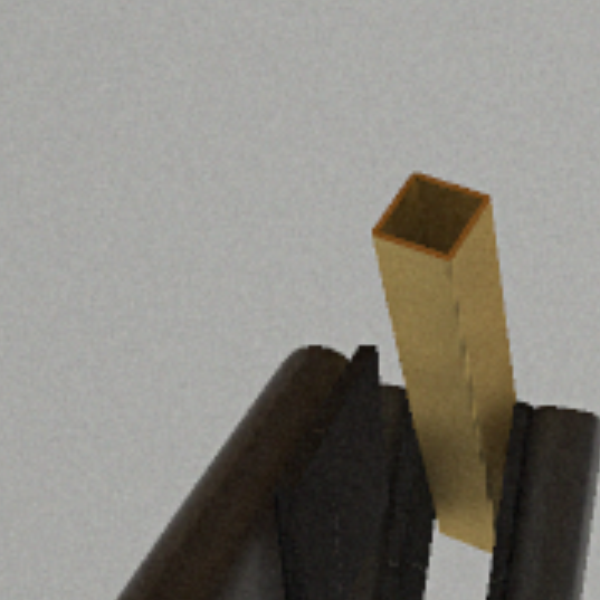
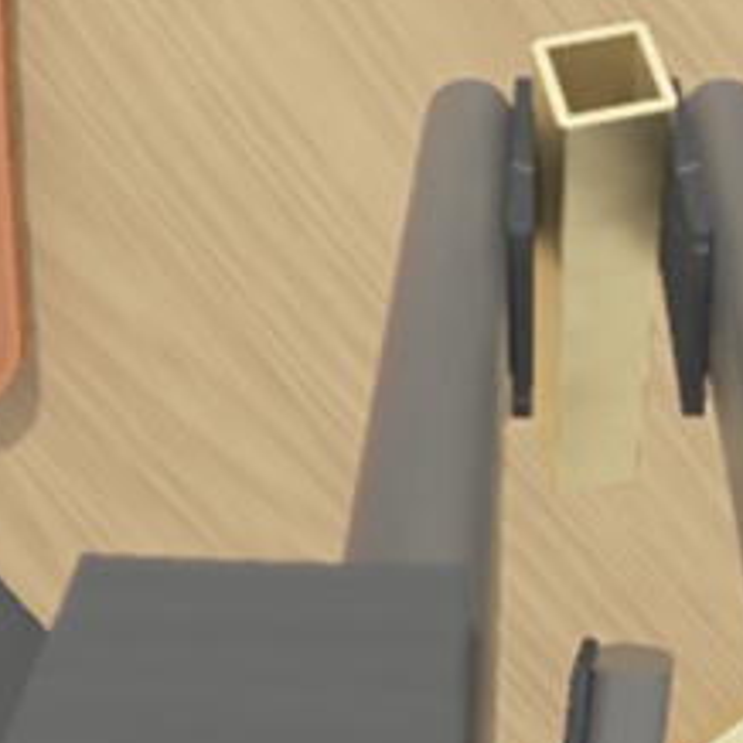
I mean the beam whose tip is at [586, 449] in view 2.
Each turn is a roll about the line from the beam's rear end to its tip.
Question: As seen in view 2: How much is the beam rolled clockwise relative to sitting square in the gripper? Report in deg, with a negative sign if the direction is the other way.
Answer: -14
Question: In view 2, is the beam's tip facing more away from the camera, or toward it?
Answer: Away
